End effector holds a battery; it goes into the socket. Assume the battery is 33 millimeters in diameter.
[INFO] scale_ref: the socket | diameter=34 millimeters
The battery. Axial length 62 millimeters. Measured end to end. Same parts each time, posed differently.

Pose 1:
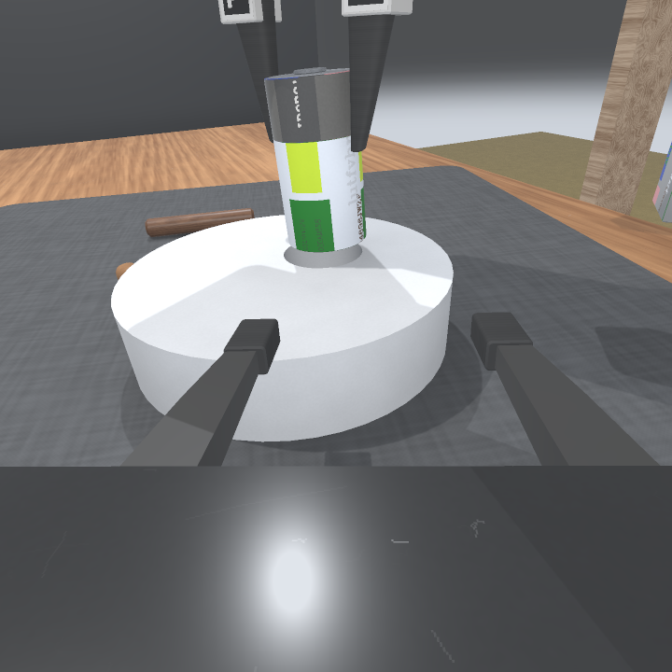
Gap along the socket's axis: 6.2 mm

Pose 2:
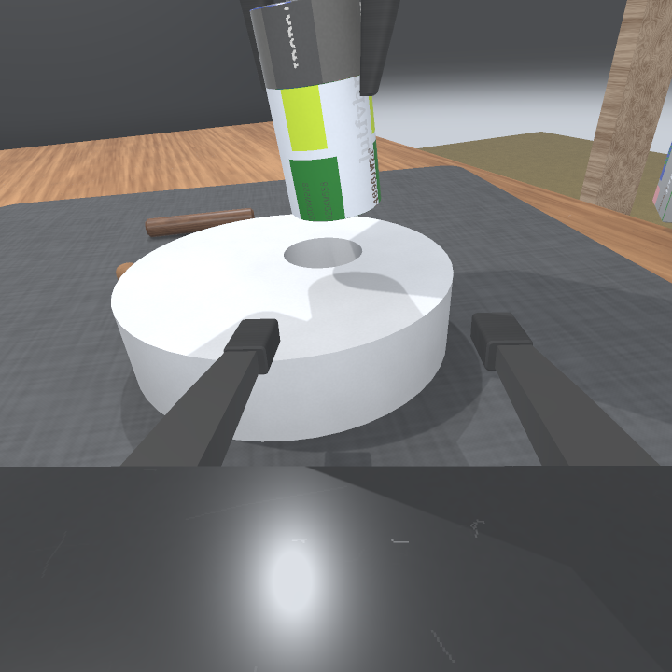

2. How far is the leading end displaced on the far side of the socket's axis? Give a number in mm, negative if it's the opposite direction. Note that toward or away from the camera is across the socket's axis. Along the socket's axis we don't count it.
-19.2
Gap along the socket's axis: 26.0 mm

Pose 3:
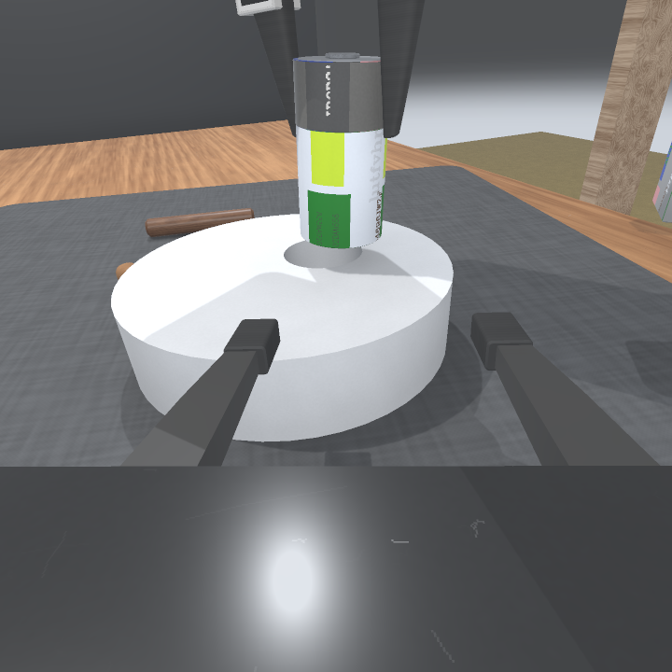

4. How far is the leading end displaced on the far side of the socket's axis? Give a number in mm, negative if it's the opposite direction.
-6.4
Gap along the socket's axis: 10.4 mm

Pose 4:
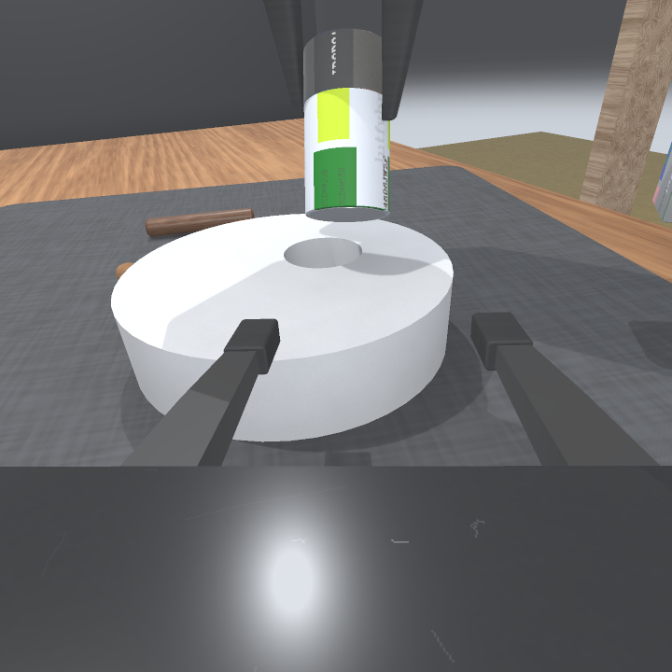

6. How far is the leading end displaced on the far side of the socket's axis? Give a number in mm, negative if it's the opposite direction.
-9.6
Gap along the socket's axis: 18.5 mm
